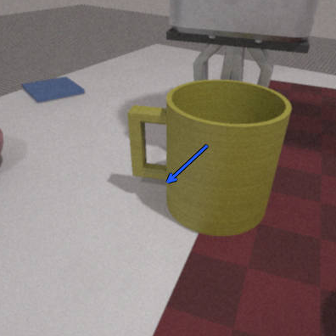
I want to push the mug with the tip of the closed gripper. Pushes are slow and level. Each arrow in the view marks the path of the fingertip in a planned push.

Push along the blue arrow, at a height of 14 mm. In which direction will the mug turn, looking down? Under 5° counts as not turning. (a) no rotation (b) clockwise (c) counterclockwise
c
